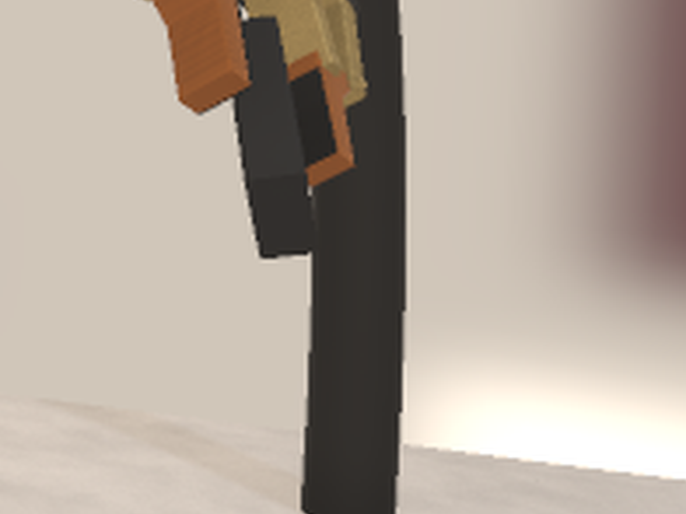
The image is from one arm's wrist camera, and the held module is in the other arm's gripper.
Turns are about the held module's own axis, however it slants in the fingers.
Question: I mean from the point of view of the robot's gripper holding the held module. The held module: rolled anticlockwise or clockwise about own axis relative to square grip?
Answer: Anticlockwise
